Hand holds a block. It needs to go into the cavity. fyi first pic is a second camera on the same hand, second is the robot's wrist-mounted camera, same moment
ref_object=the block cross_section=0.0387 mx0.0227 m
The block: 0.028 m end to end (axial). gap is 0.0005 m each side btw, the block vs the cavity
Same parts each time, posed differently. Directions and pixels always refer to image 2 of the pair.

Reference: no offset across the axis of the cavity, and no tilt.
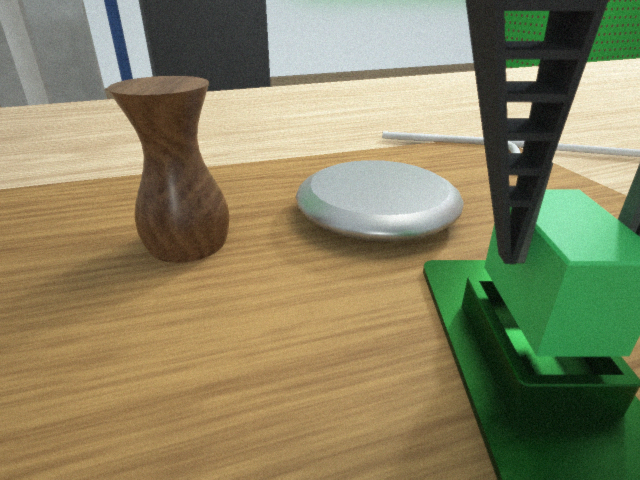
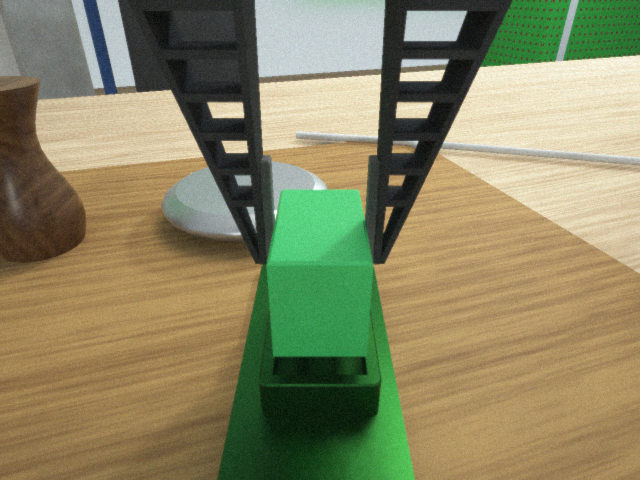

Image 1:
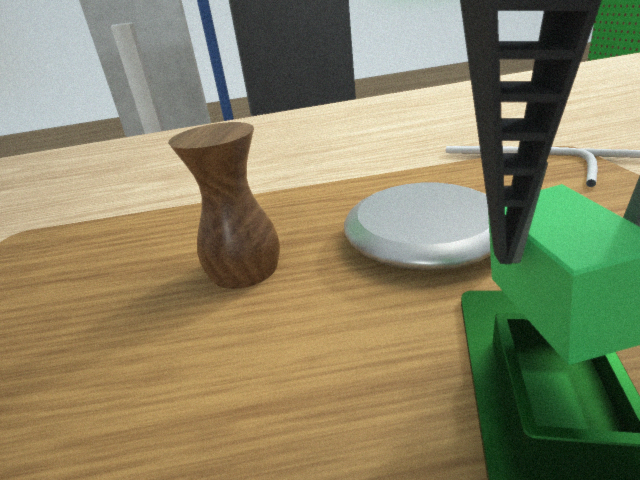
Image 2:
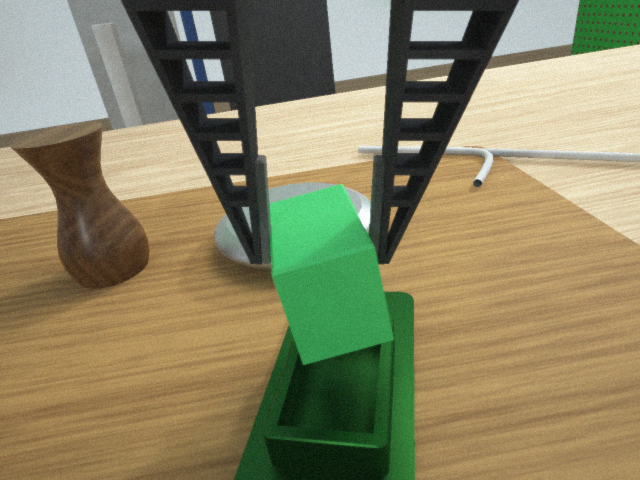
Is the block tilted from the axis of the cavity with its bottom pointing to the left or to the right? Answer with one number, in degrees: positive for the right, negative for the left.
7

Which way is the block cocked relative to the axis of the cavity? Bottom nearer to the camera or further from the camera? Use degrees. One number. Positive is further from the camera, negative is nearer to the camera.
-1

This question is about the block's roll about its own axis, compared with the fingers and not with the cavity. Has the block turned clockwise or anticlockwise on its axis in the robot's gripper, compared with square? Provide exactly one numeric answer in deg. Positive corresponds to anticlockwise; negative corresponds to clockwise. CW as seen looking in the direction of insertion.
7

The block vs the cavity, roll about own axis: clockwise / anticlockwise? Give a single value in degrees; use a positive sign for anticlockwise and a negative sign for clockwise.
18

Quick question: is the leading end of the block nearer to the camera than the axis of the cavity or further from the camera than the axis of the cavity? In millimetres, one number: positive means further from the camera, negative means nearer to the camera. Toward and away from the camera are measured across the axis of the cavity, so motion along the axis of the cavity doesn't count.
9.0
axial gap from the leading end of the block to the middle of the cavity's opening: 13.7 mm

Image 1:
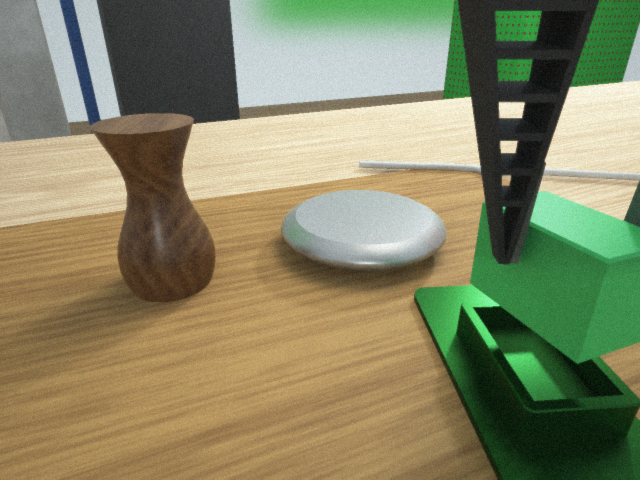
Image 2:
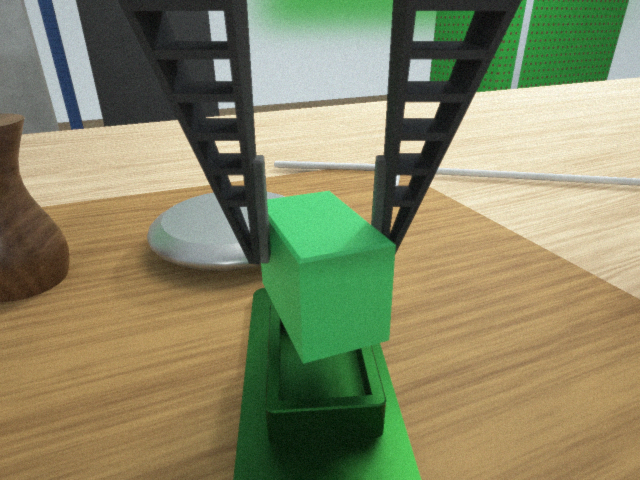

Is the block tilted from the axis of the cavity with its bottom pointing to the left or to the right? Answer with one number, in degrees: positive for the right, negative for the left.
1

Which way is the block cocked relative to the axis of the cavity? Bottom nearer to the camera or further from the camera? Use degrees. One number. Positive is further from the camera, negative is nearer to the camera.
-1

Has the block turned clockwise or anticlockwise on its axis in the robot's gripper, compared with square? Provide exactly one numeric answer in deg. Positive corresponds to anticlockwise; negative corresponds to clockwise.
21

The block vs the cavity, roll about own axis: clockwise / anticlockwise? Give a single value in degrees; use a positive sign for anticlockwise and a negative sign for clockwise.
16

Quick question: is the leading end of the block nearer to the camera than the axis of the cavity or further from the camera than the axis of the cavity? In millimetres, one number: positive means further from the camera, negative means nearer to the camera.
0.0
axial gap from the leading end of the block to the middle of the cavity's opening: 12.3 mm

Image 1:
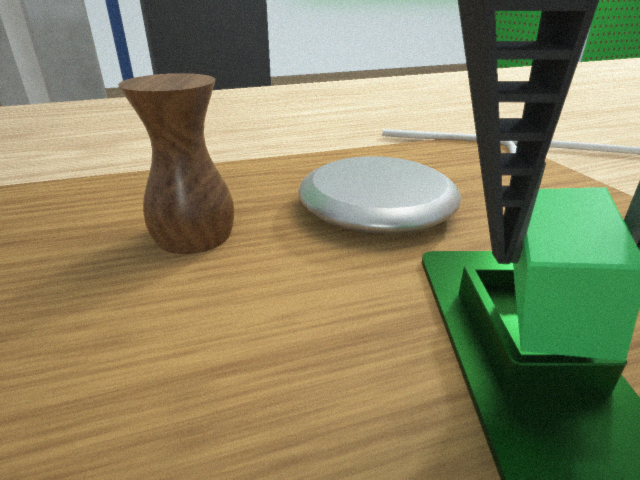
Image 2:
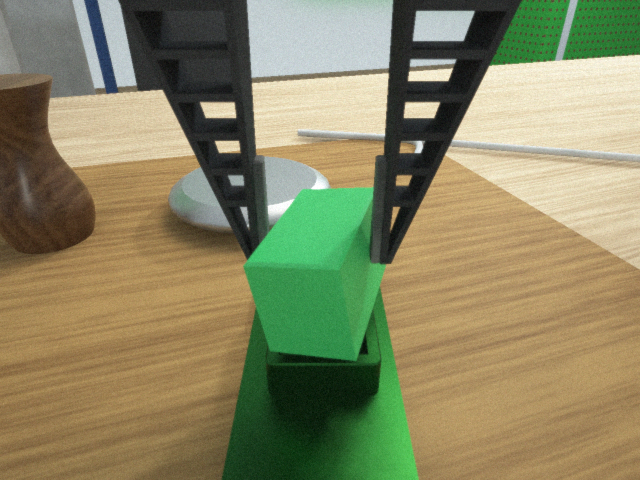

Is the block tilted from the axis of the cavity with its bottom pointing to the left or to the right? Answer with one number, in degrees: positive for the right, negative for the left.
10

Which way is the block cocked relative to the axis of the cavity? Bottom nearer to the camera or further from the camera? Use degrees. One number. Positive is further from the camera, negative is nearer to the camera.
0

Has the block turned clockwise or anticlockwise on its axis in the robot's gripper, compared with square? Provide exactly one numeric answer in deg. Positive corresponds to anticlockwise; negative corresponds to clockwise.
-18

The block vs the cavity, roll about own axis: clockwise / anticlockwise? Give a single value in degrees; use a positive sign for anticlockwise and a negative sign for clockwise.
-18

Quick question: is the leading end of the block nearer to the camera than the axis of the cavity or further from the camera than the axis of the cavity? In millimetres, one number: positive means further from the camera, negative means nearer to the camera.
-6.9
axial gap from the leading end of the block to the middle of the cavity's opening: 5.5 mm

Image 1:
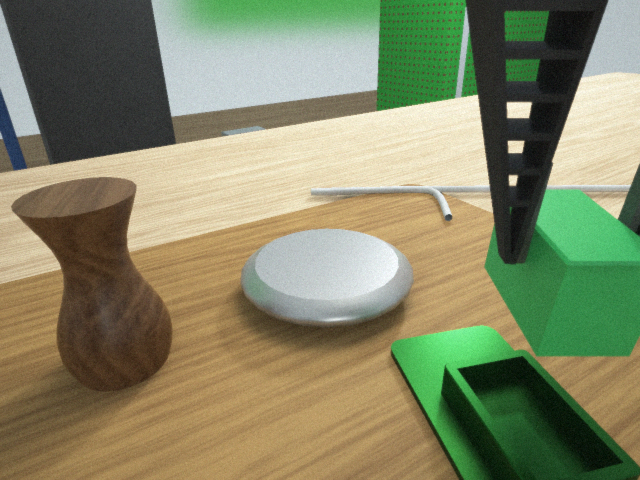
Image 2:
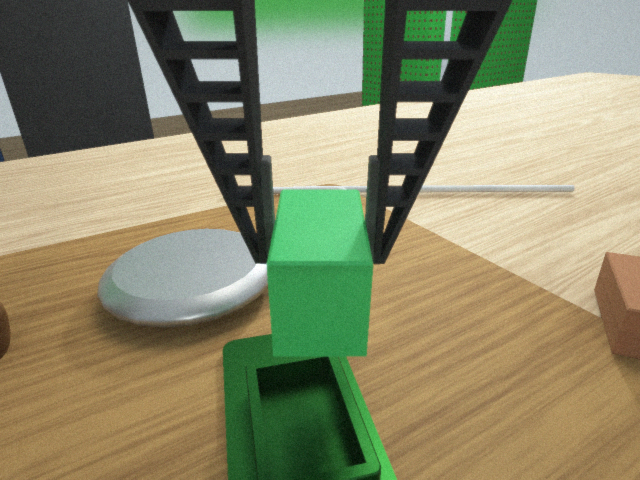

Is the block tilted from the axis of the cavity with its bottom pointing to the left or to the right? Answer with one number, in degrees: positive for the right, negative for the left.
-1

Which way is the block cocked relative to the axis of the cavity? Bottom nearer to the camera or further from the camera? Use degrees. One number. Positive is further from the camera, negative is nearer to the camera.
4

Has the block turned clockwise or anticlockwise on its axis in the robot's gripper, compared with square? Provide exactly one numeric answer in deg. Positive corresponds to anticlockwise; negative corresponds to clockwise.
0

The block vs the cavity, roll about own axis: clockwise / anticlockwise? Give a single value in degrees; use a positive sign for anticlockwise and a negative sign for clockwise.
-13

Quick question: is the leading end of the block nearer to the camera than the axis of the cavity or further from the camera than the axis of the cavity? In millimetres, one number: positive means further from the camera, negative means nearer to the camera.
12.5
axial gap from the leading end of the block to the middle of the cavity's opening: 26.0 mm

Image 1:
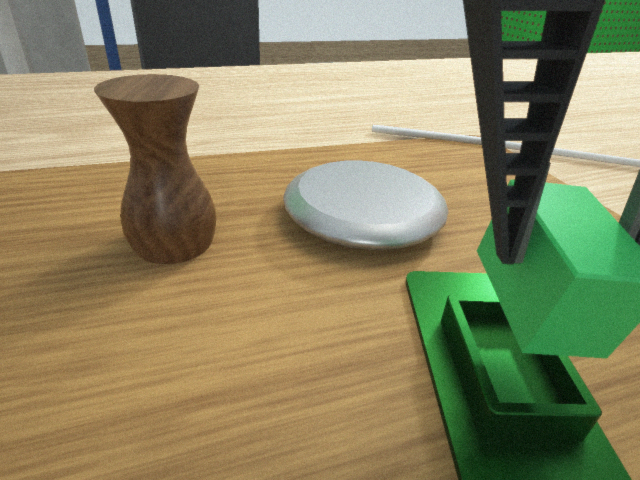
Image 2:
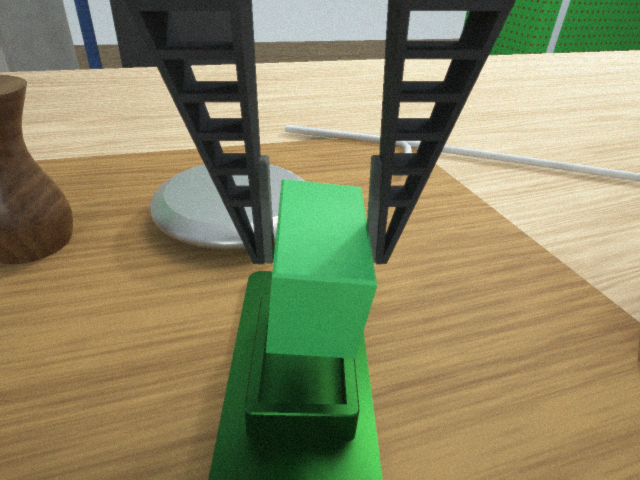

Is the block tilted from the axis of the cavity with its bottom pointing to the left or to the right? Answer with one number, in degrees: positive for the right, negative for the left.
-4

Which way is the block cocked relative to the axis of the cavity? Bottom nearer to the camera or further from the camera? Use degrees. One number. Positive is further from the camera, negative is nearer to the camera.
5

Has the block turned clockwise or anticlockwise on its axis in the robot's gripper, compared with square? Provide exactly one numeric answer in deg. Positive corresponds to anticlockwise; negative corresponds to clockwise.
1

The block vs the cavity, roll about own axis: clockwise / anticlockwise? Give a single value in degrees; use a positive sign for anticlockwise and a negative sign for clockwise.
1

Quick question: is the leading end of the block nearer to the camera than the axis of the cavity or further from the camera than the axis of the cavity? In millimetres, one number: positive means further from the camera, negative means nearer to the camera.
2.7
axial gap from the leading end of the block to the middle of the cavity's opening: 16.1 mm
